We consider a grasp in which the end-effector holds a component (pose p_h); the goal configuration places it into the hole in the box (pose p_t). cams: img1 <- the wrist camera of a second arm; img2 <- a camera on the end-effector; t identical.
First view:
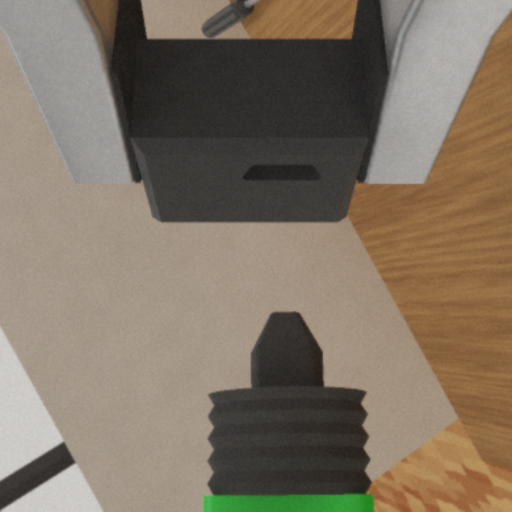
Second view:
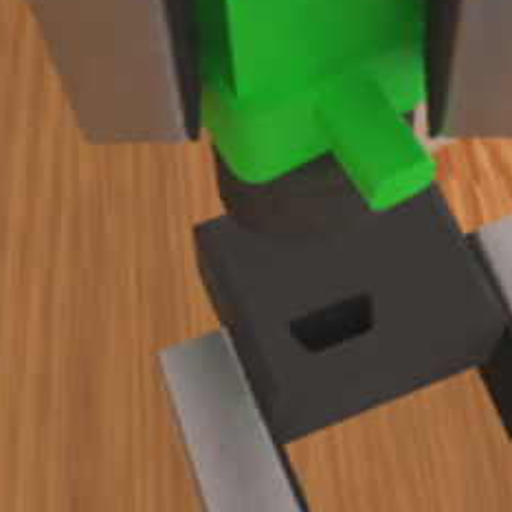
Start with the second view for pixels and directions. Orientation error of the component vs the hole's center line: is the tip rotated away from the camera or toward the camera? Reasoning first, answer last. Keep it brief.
If it were straight, the component would be seen about 25° from end-on
It's seen about 29° from end-on
Its back end leans 29 - 25 = 4° away from the camera, so its tip points toward the camera
Final answer: toward
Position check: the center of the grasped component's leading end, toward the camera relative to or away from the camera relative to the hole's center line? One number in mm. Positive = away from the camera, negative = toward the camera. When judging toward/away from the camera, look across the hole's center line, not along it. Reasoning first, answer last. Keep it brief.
The second view: tip at [315, 216], hole at [334, 324]
The first view: tip at [284, 312], hole at [282, 172]
Let g be the gap along the axis, d the offset away from the second view's camera, and s the offset to the right in the second view
s ≈ -3.0 mm
In the second view it looks 10.6 mm out along the axis: 0.35 g + 0.94 d + 0.03 s = 10.6
In the first view it looks 17.6 mm out along the axis: 0.9 g + 0.38 d - 0.23 s = 17.6
Solving: g = 16.6 mm, d = 5.2 mm
Final answer: +5.2
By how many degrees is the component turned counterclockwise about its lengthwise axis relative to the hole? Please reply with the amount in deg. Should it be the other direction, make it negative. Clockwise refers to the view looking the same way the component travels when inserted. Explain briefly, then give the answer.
Across its tip, its midline runs from [300, 224] to [331, 208]
Matched to the hole, that would run from [299, 223] to [332, 210]
So it's rolled about 7° counterclockwise
Final answer: +7
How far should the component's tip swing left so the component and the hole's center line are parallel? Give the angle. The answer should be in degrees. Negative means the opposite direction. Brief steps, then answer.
Tip at [315, 216]
30 mm back along its center line: [311, 40]
If it were straight, that would be at [326, 62]
The difference has a component of 16.7 px left
At about 12.15 px/mm, that's 16.7 / 12.15 = 1.4 mm
Its back end leans asin(1.4 / 30) = 3° that way, so its tip points right
Final answer: +3
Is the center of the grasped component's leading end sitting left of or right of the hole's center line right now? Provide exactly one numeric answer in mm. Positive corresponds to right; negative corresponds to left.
-3.0
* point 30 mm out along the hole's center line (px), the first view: [286, 412]
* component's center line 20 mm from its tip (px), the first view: [288, 481]
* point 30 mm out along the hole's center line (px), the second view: [348, 209]
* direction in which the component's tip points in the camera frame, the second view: [0.01, 0.49, 0.87]
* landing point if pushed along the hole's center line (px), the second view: [311, 278]
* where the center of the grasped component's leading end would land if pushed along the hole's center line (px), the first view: [282, 192]
